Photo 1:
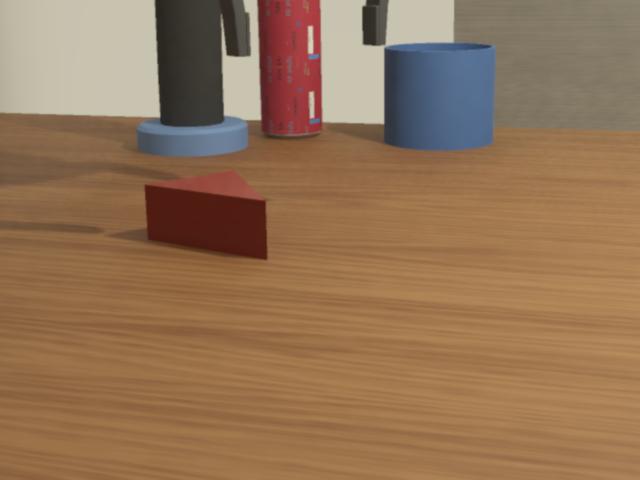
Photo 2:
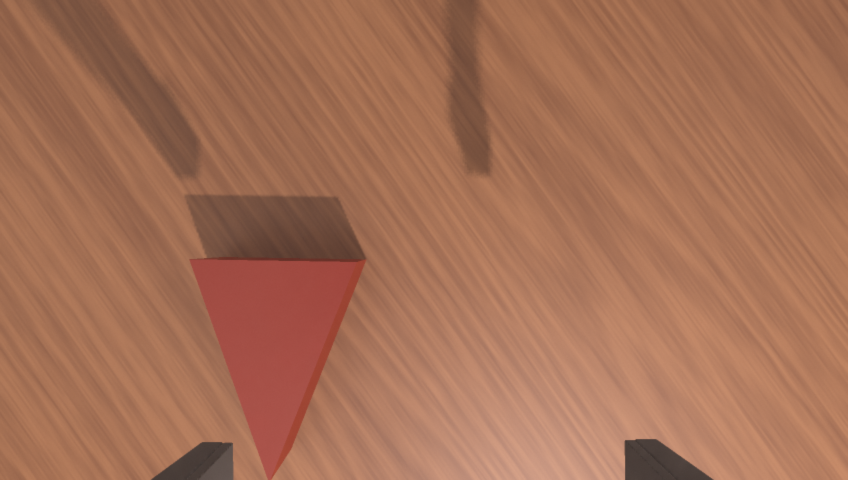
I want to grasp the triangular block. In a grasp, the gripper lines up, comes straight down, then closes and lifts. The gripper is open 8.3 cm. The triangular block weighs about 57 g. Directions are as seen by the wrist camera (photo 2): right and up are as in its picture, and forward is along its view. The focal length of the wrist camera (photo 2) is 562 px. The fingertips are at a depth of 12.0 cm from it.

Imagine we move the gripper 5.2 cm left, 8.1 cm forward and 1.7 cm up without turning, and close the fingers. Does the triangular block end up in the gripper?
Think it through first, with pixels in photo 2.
Open fingertips: (163, 330) and (396, 328)
Their height above the table: 1.8 cm
Way in: clear.
The fingers overlap it by 1.3 cm from their tips.
Width at the pads: 4.1 cm
Once gripped, the pads press on it about 20° from head-on.
Weight: about 57 g
Center of mass: (283, 327), 0.0 cm horizontally from the middle of where it's gripped
The pads can hold that.
Answer: Yes.

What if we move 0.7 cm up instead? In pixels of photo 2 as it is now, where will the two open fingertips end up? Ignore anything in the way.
(234, 439) and (624, 436)

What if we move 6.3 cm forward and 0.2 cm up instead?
(299, 384) and (555, 382)
